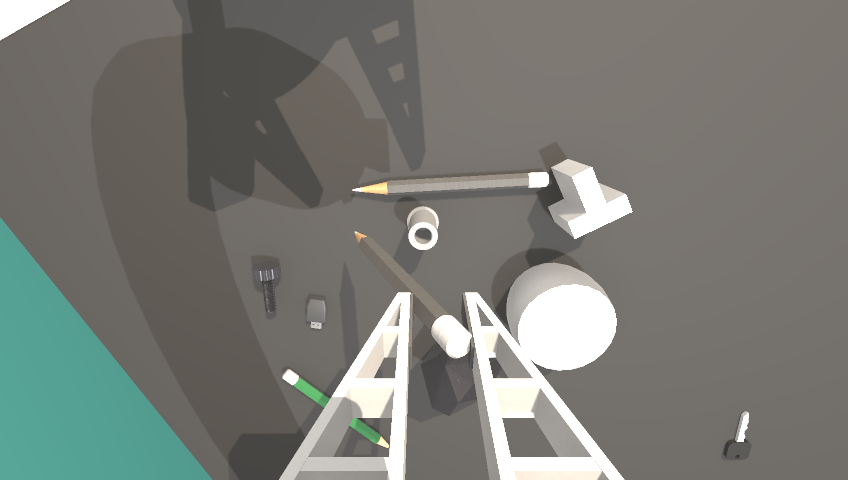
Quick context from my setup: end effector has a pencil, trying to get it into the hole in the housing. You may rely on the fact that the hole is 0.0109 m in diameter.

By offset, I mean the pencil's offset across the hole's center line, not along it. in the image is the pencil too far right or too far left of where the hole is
too far left
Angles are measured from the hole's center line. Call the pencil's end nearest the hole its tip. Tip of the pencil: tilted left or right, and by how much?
Left by 23°
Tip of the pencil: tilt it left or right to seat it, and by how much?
Right by 23°
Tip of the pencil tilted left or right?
Left
